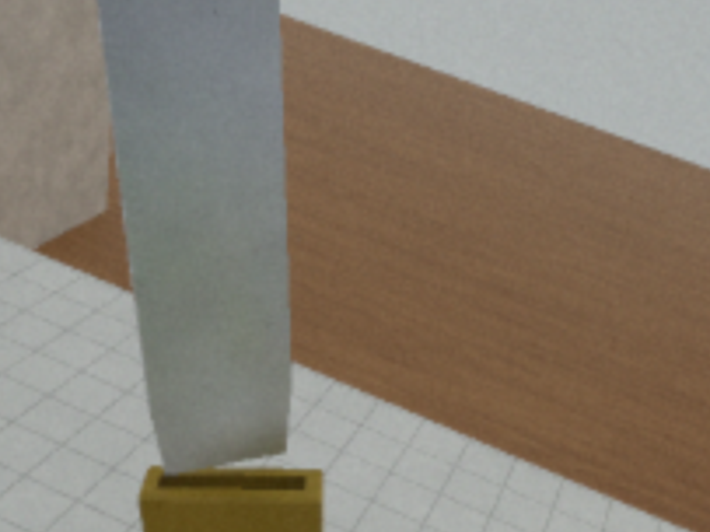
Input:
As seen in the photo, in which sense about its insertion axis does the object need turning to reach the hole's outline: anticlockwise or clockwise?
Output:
clockwise

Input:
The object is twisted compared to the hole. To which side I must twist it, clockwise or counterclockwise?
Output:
Clockwise

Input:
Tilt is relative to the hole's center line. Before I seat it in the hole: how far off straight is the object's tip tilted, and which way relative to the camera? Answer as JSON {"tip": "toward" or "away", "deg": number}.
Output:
{"tip": "toward", "deg": 5}

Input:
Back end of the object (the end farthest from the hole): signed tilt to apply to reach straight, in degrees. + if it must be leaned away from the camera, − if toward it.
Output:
-5°

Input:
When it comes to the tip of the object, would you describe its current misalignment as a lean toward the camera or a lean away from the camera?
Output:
Toward

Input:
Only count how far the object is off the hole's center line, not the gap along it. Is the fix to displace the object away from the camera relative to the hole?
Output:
No

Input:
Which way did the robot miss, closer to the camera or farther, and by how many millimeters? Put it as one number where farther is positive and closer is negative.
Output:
+1.9 mm

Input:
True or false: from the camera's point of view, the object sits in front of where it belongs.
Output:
False
